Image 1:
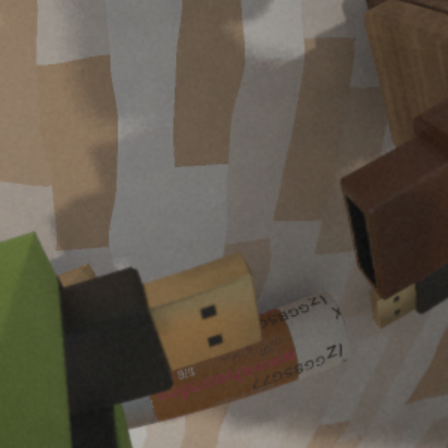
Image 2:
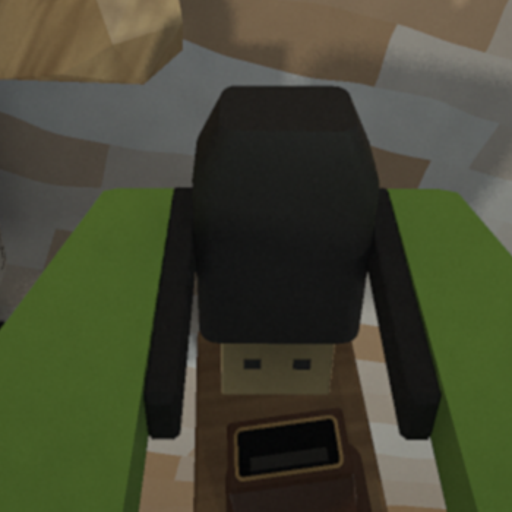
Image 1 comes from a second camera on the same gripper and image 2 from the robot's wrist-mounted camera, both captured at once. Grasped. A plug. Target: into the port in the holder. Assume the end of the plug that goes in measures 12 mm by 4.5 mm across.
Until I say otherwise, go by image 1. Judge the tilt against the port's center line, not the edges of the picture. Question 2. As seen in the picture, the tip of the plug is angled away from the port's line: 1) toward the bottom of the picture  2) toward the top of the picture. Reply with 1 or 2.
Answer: 1
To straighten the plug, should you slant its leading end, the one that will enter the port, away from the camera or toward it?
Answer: toward
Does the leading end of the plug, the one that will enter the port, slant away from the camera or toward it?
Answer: away
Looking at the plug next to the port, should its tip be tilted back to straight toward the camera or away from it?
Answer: Its tip should be tilted back toward the camera.
